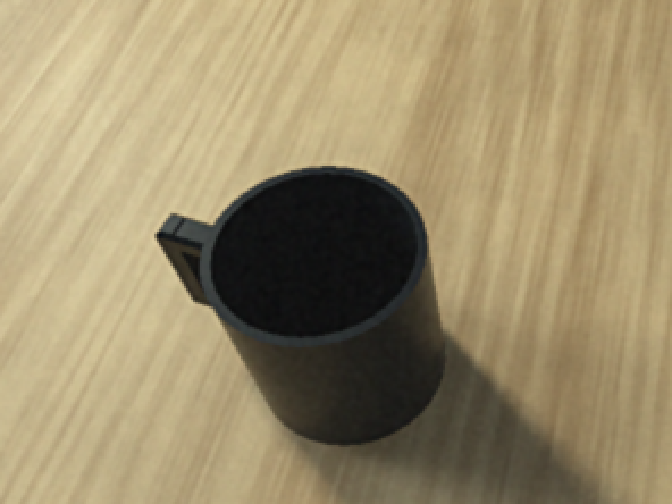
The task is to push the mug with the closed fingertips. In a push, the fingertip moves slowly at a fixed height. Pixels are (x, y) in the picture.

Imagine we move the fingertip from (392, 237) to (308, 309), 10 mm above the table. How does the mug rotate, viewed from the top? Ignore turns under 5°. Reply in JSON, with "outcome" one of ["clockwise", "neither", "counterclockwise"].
{"outcome": "counterclockwise"}
